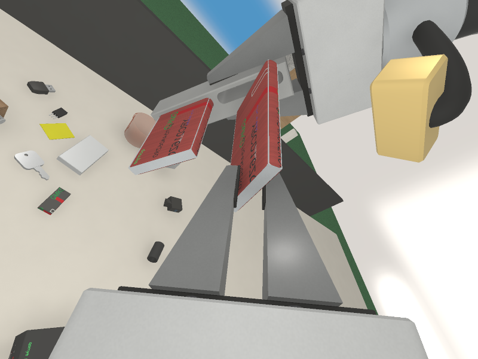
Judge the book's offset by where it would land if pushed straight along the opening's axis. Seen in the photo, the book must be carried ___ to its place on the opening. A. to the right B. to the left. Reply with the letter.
B
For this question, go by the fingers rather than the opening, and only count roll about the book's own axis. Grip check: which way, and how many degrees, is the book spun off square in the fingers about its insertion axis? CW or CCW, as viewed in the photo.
CW 25°
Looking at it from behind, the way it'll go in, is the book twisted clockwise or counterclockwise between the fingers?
clockwise
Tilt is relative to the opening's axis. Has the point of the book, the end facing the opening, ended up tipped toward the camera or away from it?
Toward the camera
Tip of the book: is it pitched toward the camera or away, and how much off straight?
Toward, 8°
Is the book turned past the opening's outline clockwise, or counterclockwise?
counterclockwise
